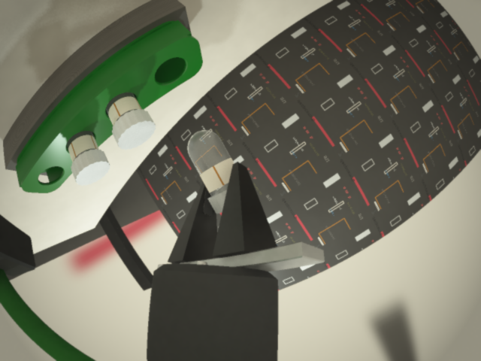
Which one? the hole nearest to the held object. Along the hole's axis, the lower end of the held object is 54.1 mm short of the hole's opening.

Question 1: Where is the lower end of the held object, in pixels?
(197, 133)
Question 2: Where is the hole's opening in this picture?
(171, 71)
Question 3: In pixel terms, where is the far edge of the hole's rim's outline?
(176, 80)
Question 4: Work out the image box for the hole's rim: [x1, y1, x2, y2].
[155, 57, 186, 84]
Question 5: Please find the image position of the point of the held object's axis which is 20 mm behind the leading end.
(210, 157)
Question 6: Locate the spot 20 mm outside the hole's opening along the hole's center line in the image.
(183, 87)
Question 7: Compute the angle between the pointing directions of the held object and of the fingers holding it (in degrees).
46°
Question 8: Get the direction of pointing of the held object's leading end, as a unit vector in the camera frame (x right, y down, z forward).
[-0.48, -0.87, -0.04]
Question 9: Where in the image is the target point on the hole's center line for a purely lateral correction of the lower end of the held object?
(207, 121)
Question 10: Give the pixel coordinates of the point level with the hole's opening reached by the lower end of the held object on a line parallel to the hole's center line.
(163, 84)
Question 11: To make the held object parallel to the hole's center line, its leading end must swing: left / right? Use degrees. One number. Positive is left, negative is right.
+6
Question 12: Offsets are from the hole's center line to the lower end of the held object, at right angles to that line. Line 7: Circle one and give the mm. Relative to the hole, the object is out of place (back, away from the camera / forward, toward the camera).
Back, away from the camera, 7.6 mm
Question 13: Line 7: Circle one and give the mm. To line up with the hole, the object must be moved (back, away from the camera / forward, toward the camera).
Forward, toward the camera, 7.6 mm
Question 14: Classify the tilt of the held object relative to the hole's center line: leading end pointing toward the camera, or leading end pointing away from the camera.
Toward
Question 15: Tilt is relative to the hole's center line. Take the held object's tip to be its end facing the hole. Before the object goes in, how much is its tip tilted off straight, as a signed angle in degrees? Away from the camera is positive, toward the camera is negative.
-5°
